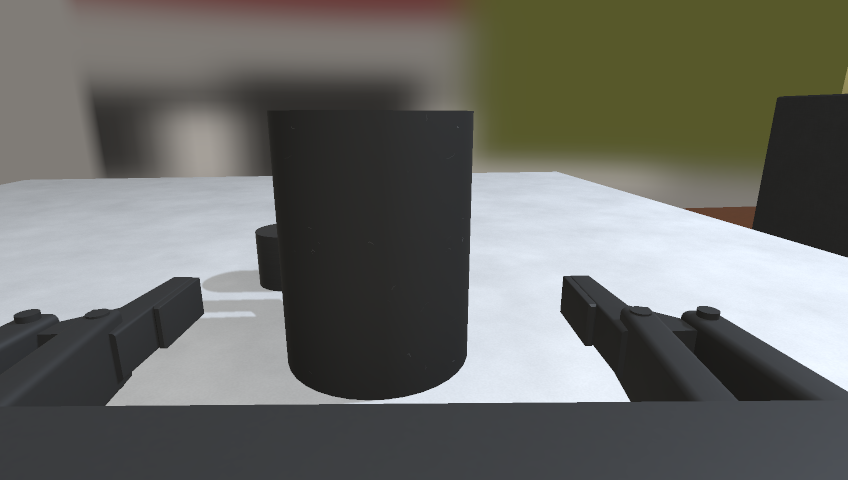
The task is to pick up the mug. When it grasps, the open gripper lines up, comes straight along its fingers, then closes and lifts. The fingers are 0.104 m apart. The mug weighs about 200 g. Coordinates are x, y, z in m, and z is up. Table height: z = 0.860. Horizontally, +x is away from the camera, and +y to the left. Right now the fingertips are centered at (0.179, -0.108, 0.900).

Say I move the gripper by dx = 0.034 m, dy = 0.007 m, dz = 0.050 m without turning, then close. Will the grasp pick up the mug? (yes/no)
yes

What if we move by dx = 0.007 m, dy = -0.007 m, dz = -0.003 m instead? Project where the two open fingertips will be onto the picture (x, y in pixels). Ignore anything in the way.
(238, 295) and (577, 293)

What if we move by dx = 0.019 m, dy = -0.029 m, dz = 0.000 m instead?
(317, 273) and (631, 272)
